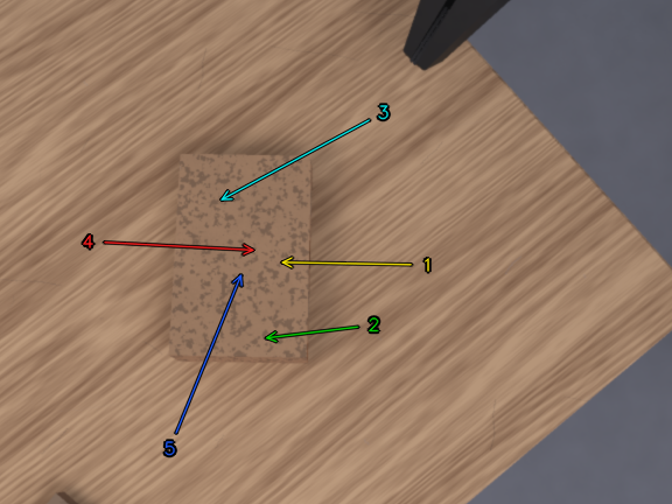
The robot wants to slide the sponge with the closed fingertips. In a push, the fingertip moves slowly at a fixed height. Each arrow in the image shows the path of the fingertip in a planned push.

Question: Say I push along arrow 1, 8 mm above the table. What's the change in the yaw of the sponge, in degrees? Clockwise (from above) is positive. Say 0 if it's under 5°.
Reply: 0
